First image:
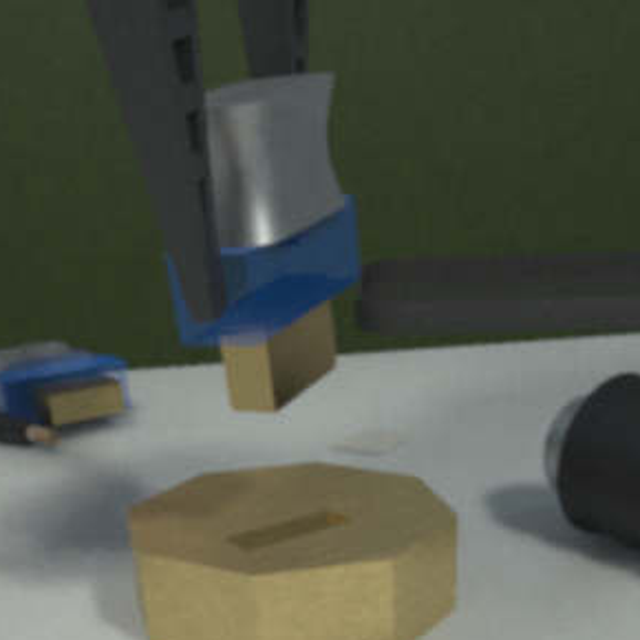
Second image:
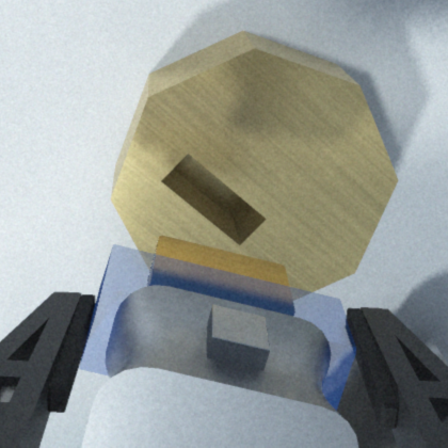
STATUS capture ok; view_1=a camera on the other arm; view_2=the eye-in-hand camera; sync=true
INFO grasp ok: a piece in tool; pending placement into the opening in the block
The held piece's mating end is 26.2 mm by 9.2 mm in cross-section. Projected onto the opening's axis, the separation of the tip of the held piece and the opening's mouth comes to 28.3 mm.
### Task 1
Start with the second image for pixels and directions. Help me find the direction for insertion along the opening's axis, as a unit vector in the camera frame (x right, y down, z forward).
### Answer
[-0.09, -0.25, 0.97]
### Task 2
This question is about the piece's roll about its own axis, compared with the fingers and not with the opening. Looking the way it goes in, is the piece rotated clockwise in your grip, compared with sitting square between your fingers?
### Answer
Yes
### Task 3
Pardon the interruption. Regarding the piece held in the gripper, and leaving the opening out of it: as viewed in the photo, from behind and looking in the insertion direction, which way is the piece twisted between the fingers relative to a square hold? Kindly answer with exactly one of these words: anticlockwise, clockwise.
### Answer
clockwise
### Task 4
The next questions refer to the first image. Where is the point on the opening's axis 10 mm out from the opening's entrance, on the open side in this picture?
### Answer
x=286, y=481
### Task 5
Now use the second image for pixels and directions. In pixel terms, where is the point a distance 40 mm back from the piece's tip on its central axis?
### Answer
x=218, y=406
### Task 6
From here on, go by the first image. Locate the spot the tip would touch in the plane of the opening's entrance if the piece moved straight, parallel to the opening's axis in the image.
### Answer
x=292, y=533
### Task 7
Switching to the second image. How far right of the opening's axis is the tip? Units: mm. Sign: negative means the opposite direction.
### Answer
-2
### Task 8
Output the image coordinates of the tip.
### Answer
x=216, y=269
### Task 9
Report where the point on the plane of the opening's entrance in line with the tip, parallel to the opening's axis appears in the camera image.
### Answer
x=206, y=205
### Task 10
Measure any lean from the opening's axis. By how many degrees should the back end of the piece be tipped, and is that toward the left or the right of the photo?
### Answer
4.1°, toward the right.
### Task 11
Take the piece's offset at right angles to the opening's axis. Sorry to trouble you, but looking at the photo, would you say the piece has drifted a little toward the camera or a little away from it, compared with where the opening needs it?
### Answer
away
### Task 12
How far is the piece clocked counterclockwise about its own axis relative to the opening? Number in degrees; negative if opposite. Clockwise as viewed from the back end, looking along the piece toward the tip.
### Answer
28.3
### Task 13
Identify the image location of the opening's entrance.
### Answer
x=214, y=200
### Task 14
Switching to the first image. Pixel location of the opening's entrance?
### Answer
x=288, y=529
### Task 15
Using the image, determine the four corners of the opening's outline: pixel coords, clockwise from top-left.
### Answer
x=220, y=538, x=327, y=509, x=355, y=520, x=246, y=551
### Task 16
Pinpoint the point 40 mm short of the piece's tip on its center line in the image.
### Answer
x=255, y=152
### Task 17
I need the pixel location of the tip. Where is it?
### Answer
x=285, y=389
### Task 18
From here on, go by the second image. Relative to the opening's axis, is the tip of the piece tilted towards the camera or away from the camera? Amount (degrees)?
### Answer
away, 4.3°
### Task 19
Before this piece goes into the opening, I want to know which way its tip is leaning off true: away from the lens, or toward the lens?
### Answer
Away from the lens
